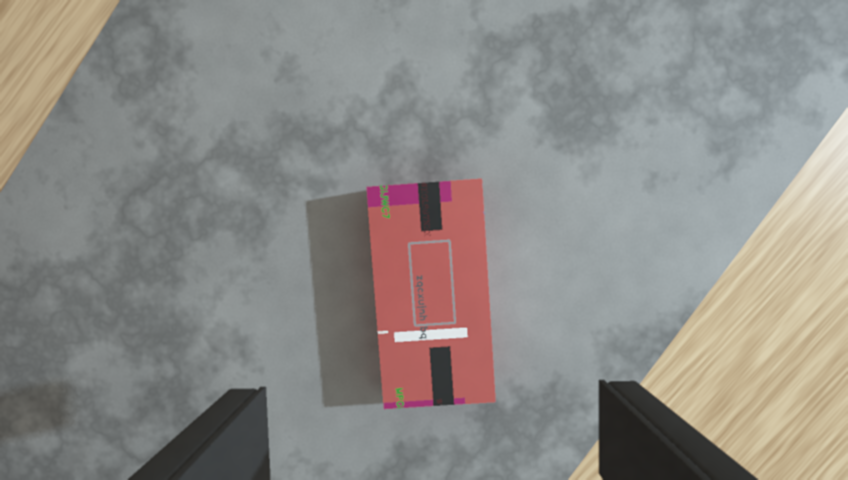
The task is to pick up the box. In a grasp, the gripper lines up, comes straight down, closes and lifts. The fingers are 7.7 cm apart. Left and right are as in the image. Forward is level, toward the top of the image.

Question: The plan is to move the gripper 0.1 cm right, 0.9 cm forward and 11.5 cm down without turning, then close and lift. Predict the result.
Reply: It's held firmly, and lifts cleanly.
